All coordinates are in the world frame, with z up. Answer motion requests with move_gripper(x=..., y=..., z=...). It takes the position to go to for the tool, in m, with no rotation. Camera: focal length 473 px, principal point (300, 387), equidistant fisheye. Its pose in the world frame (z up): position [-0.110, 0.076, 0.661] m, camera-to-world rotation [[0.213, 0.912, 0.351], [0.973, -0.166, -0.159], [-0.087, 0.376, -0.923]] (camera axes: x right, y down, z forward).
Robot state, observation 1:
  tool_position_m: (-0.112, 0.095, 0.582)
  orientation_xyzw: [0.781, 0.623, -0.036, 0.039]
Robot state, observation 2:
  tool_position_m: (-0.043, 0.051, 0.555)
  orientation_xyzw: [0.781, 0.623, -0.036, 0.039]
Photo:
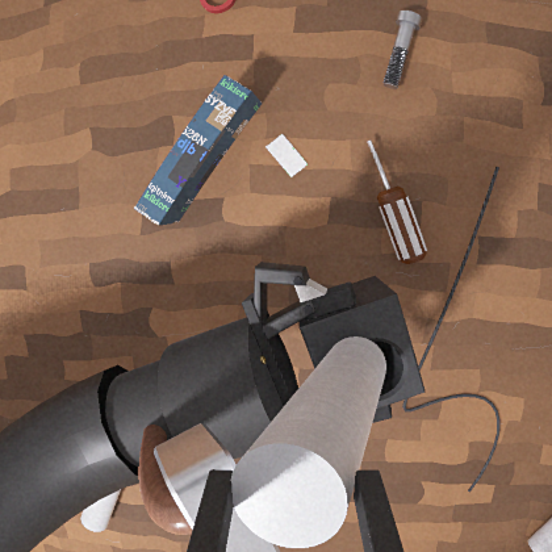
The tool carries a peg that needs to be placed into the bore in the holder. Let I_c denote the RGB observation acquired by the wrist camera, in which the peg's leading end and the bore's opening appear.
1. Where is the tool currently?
(-0.043, 0.051, 0.555)

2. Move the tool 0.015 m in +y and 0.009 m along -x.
move_gripper(x=-0.052, y=0.066, z=0.555)

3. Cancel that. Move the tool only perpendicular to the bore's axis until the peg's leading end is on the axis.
move_gripper(x=-0.037, y=0.060, z=0.554)

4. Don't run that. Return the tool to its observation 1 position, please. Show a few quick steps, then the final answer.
Now at (-0.043, 0.051, 0.555)
Move by (-0.069, 0.044, 0.027)
x: -0.043 - 0.069 = -0.112
y: 0.051 + 0.044 = 0.095
z: 0.555 + 0.027 = 0.582
Answer: move_gripper(x=-0.112, y=0.095, z=0.582)
